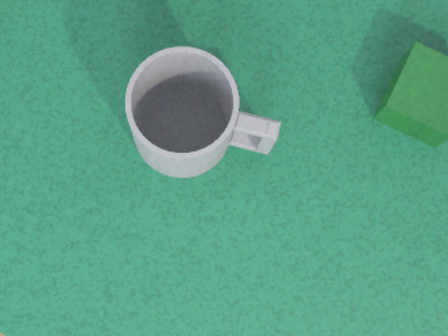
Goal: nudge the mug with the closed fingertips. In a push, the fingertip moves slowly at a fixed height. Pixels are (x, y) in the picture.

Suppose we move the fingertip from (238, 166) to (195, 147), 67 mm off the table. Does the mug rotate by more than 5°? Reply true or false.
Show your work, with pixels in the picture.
In the picture, it goes mostly left.
The center of mass is at (191, 120). Projected to the push's height, it's at (191, 114).
The push's line passes below the center of mass.
Pushing left, below the center of mass, turns it clockwise.
Answer: true
